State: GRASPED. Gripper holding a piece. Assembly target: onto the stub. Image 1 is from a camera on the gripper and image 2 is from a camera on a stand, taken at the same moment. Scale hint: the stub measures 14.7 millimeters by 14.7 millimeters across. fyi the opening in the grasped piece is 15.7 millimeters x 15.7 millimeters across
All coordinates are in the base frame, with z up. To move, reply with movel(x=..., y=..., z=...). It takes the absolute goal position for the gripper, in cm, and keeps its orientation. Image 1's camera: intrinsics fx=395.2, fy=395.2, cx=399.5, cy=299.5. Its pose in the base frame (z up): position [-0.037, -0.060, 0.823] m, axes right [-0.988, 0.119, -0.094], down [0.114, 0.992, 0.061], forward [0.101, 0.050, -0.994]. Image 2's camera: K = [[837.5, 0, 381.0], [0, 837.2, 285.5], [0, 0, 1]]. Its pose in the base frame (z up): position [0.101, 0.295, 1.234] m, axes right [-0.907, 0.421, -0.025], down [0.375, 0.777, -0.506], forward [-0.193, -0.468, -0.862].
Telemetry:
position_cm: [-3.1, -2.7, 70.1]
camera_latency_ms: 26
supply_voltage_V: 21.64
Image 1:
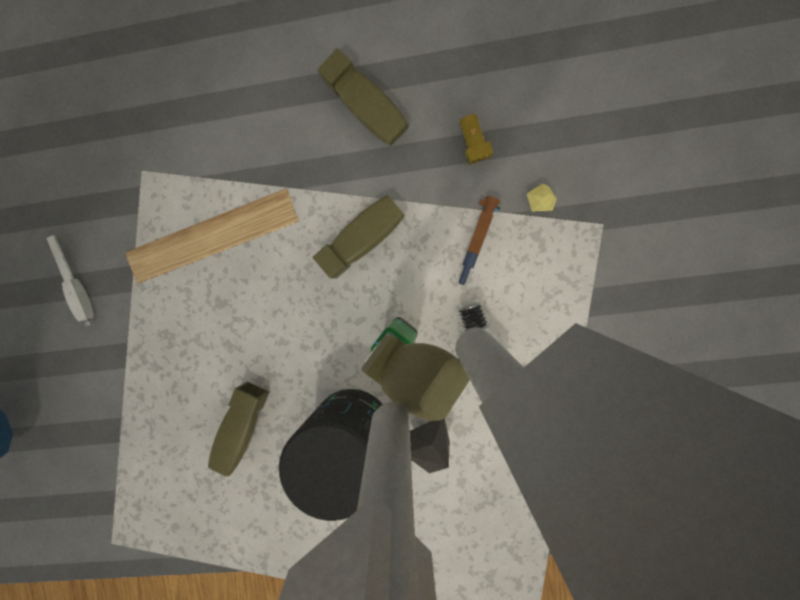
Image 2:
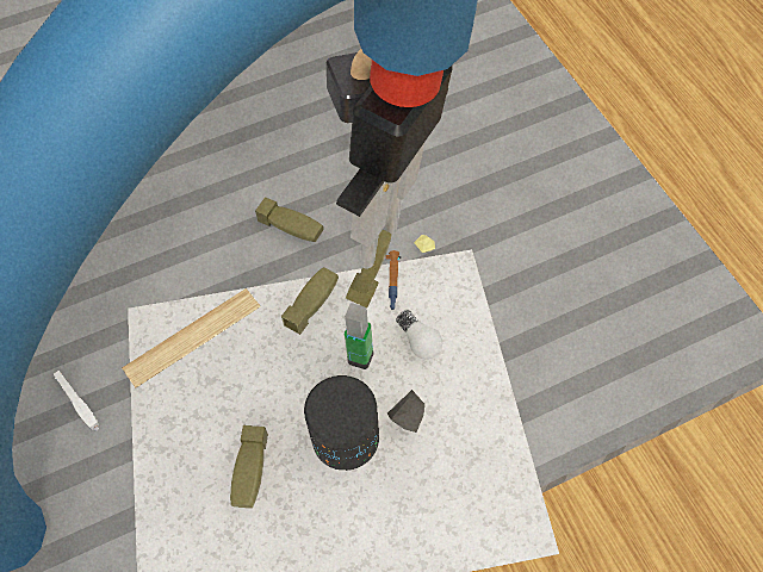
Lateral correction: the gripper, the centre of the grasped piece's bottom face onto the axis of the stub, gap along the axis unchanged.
movel(x=-2.5, y=-2.5, z=70.1)
